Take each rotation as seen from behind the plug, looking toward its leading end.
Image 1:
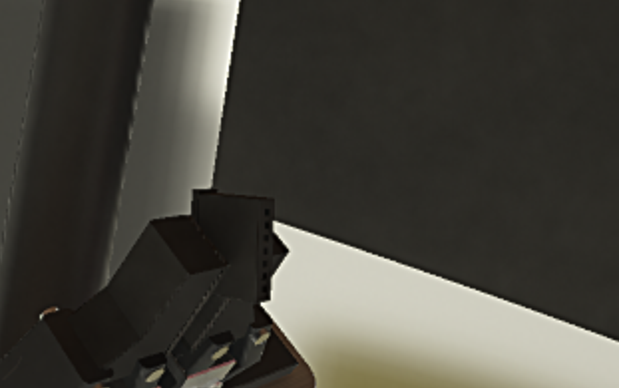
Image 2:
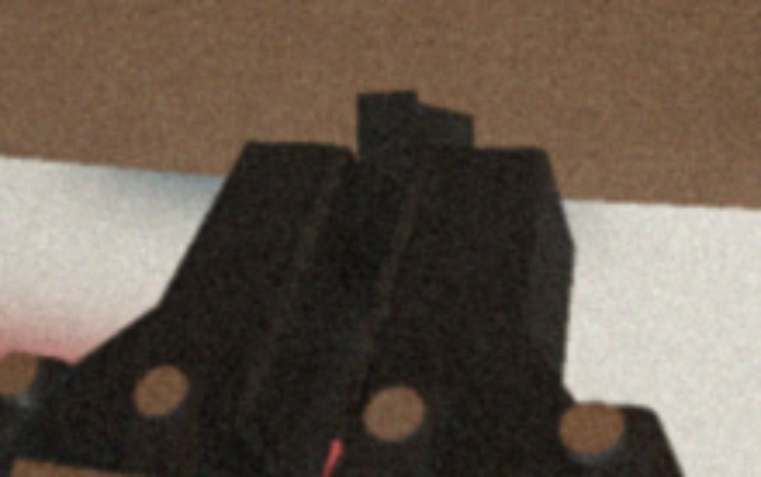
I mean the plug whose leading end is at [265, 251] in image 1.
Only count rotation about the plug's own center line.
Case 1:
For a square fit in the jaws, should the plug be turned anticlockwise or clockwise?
Clockwise
